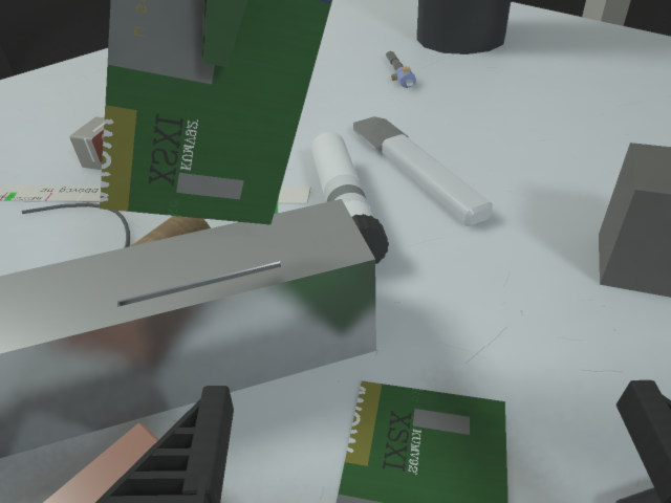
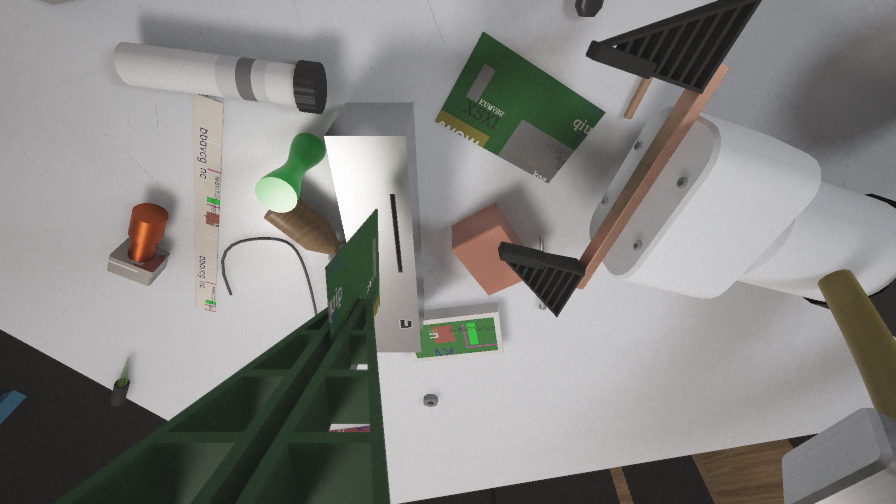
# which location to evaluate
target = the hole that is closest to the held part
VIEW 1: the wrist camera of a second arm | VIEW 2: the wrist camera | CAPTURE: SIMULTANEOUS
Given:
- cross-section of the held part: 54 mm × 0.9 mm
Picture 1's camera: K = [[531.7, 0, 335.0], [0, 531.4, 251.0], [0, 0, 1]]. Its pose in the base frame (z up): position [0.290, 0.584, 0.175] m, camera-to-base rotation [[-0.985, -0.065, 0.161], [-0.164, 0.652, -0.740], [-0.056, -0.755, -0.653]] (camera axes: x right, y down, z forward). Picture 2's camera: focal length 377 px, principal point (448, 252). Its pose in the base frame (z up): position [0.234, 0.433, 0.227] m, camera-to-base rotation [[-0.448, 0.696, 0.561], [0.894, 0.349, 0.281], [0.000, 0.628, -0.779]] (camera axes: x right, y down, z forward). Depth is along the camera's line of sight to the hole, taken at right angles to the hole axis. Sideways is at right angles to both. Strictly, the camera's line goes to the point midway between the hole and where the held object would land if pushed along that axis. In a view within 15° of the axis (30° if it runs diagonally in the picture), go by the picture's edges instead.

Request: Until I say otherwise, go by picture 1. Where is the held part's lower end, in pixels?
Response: (190, 216)

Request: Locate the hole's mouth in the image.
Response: (201, 283)

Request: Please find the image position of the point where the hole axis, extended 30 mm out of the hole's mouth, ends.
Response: (180, 213)

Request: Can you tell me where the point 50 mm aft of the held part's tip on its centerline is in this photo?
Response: (215, 67)

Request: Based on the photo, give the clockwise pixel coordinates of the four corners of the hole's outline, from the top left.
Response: (118, 301), (279, 262), (280, 266), (118, 305)

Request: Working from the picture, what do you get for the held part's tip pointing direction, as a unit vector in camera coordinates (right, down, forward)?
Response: [-0.29, 0.78, 0.55]

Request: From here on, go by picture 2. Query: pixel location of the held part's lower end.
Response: (378, 258)

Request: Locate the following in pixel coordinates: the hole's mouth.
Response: (396, 236)

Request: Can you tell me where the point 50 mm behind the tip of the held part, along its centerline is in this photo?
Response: (357, 299)

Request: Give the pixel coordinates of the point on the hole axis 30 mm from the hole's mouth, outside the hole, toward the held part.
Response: (390, 270)

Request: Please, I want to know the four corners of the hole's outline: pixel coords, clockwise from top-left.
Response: (390, 194), (394, 194), (402, 271), (398, 271)

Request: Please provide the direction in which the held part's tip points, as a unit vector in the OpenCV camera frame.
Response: [-0.01, -0.31, 0.95]

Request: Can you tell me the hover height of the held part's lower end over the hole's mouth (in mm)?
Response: 23 mm

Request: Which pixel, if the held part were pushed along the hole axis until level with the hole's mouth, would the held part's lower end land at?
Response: (383, 233)

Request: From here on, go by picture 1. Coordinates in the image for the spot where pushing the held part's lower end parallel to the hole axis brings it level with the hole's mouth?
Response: (205, 268)

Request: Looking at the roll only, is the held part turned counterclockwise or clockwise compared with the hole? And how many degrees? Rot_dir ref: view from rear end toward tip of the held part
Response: clockwise, 2 degrees

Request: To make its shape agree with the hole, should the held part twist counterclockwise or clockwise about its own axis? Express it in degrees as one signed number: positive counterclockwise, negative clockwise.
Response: 2

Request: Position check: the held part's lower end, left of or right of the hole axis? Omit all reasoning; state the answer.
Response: right

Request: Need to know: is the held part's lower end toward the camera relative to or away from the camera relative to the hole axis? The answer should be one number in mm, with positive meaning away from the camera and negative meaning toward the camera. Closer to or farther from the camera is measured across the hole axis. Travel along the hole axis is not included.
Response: 7

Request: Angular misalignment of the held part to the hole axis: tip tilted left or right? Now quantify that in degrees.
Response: left, 21 degrees

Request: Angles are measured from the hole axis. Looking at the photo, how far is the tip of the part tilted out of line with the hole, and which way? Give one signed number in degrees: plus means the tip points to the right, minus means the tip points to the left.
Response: -21°

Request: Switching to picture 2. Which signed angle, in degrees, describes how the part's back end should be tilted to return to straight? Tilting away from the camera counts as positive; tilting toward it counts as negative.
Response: +20°
